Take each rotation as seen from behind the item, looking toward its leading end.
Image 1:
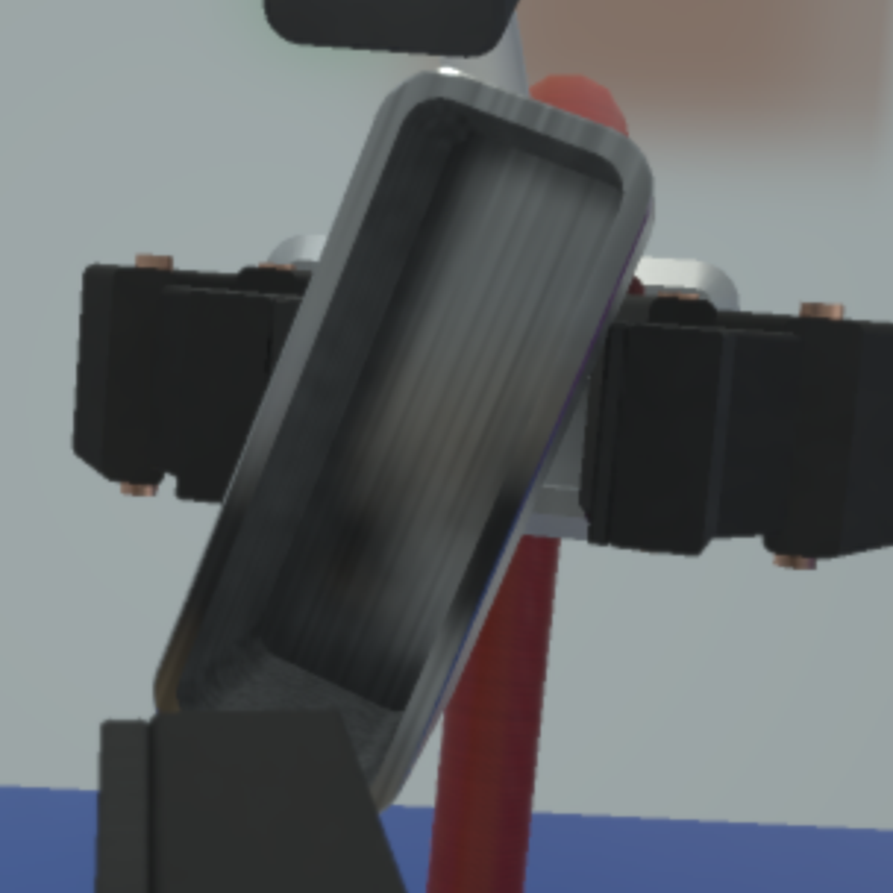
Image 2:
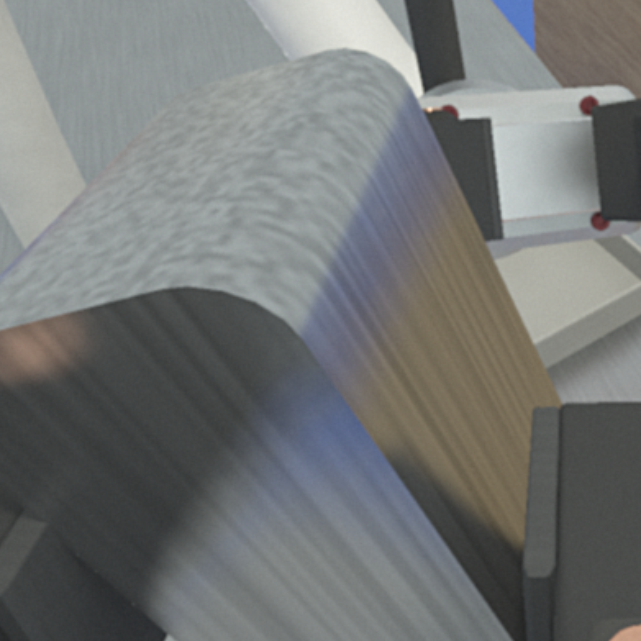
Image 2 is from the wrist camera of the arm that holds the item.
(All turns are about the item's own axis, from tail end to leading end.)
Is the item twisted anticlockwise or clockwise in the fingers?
Anticlockwise
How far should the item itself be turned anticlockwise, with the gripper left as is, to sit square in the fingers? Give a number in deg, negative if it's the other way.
-18
